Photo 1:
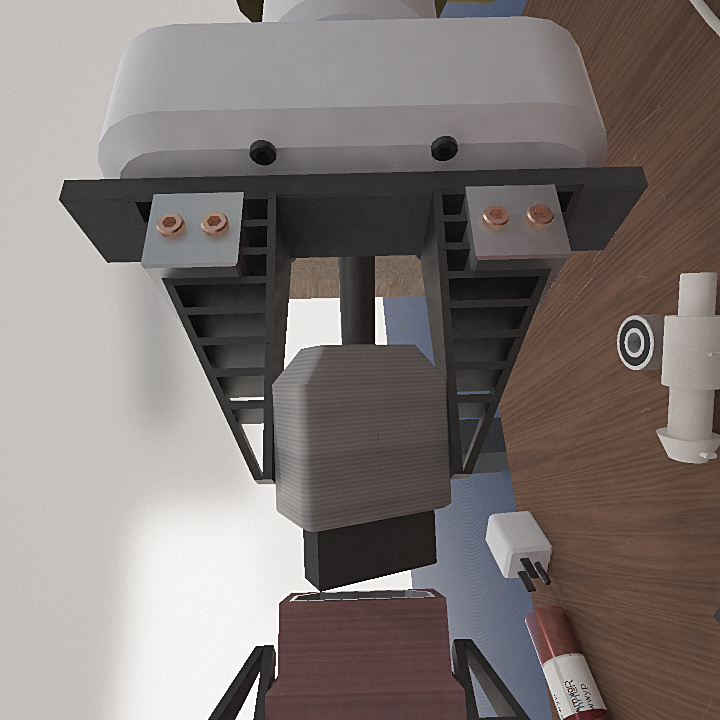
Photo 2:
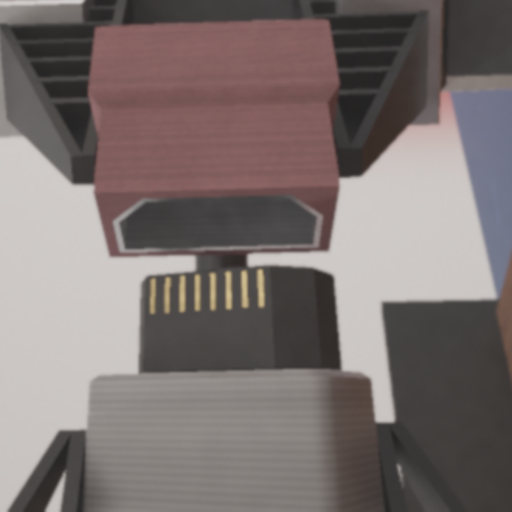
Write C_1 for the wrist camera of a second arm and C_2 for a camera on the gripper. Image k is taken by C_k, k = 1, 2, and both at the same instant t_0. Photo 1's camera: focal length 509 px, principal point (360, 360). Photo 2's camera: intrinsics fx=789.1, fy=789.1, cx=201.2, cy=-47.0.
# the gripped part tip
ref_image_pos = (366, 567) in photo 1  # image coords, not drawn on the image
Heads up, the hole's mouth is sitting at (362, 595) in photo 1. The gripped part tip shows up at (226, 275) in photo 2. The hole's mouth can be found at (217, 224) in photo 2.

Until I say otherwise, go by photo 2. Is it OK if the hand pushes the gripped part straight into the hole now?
Not yet. Tilt the gripped part's rear end 17 deg closer to the camera, pivoting on its tip. Twist it 27 deg clockwise, as seen from its rear end. Shift the gripped part 0.8 mm left and 3.1 mm closer to the camera. Then slide it straight in.
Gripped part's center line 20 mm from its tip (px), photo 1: (362, 450)
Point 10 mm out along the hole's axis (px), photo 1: (360, 534)
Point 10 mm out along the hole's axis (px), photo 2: (220, 312)
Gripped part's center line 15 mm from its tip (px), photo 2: (230, 429)
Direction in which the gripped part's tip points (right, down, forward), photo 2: [-0.01, -0.87, 0.49]
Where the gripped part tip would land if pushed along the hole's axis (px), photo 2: (225, 236)
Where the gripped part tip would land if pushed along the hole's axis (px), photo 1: (367, 597)
